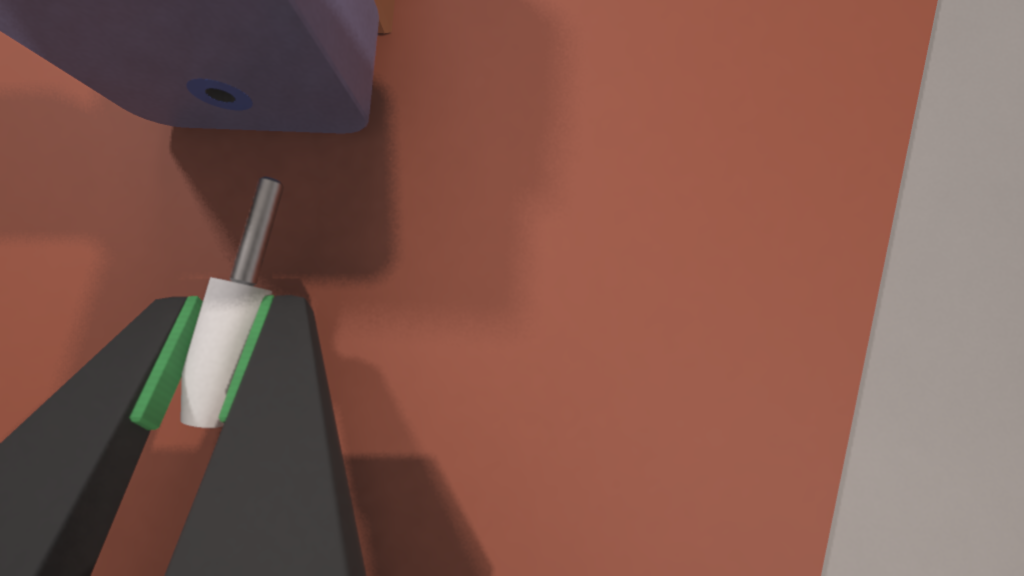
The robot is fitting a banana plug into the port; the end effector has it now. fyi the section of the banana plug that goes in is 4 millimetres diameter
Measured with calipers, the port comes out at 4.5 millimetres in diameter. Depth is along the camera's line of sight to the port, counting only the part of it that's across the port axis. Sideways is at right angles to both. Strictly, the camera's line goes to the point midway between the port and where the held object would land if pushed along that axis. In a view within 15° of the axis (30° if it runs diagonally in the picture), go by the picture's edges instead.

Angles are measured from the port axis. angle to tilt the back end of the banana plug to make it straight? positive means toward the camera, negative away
+5.3°

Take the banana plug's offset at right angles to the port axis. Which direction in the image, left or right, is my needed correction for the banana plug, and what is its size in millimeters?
Left, 9.2 mm

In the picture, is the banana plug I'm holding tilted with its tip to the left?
No
